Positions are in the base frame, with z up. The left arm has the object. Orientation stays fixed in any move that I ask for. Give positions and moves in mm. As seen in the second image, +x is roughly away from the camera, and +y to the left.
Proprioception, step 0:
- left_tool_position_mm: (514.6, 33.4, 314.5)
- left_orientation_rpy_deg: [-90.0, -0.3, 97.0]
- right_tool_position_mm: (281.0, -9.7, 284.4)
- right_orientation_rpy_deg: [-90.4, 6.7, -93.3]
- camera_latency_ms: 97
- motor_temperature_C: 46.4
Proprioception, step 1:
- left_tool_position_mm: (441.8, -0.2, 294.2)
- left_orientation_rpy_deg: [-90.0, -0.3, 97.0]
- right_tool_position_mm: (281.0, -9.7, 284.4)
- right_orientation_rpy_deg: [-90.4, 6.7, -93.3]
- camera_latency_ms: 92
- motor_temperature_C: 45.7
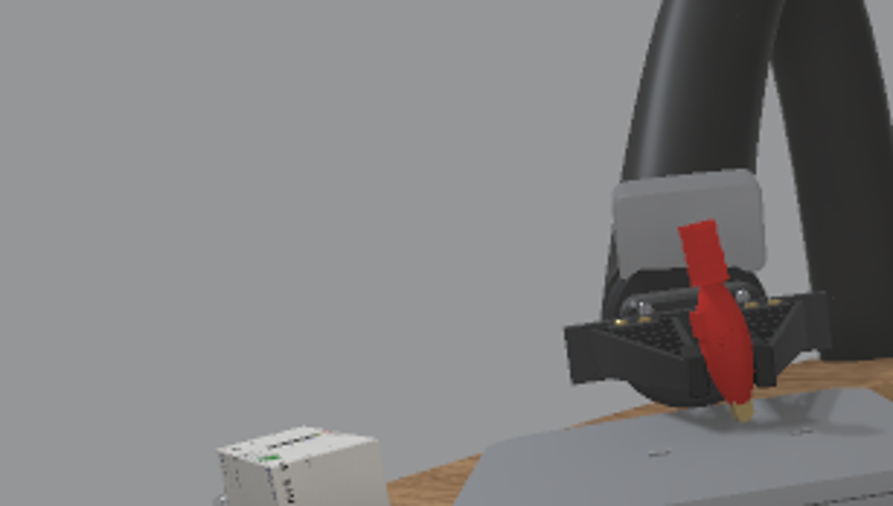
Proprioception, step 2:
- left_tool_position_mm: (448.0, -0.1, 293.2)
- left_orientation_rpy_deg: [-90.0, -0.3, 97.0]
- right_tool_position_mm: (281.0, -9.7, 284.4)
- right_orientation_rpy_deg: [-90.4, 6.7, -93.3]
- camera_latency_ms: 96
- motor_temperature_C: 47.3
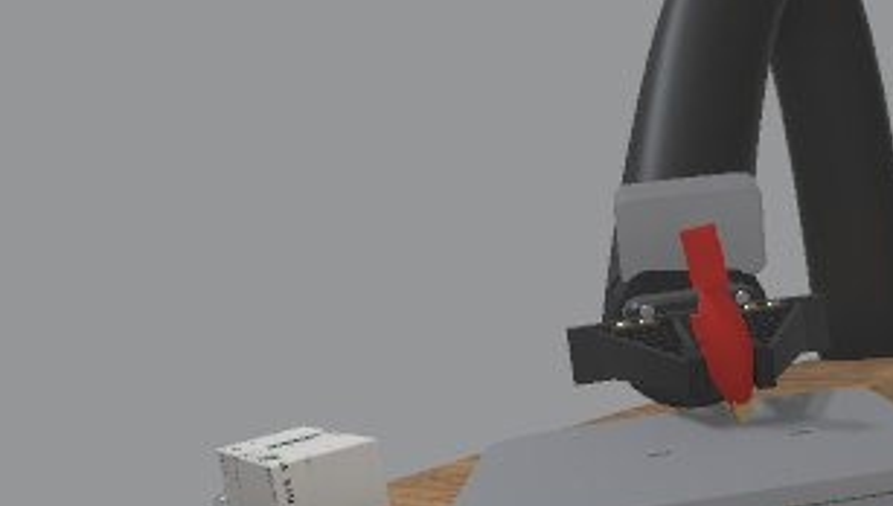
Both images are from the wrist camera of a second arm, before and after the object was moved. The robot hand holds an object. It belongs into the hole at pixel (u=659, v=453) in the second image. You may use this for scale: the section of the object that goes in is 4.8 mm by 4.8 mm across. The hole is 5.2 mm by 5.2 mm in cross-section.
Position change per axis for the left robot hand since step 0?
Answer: (-66.6, -33.5, -21.3)
